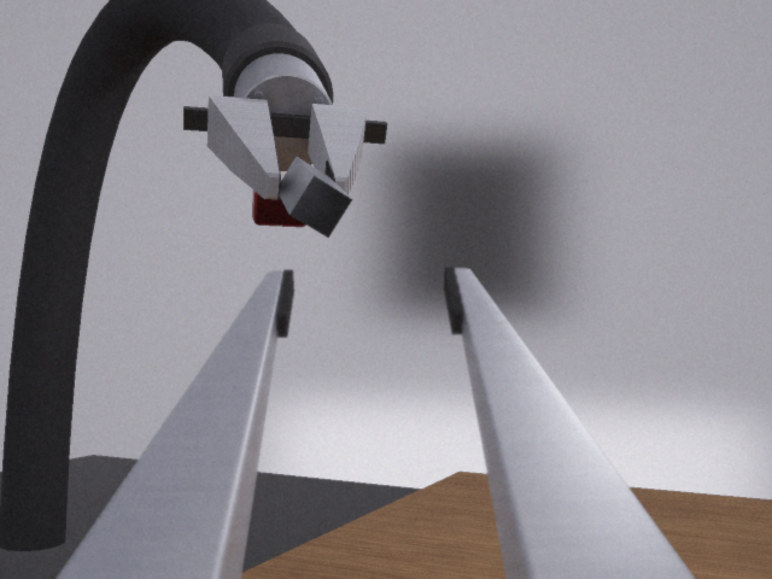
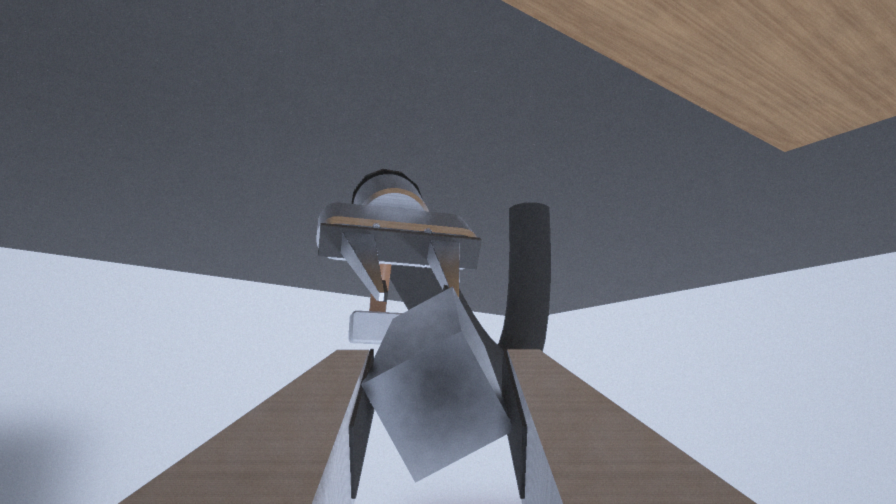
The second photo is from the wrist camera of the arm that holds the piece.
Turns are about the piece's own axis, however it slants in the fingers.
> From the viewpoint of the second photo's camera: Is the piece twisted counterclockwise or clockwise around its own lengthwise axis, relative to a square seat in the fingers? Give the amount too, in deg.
Counterclockwise, 28°

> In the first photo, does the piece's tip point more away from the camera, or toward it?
Toward
